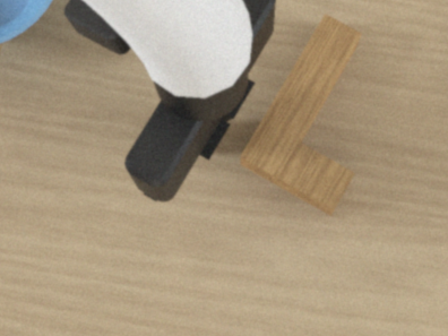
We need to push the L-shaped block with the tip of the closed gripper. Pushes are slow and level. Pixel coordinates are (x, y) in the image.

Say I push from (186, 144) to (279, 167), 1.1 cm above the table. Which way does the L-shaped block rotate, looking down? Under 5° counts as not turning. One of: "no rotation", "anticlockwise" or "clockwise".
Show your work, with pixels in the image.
In the image, it goes mostly right.
The center of mass is at (304, 120).
The push's line passes below the center of mass.
Pushing right, below the center of mass, turns it counterclockwise.
Answer: anticlockwise
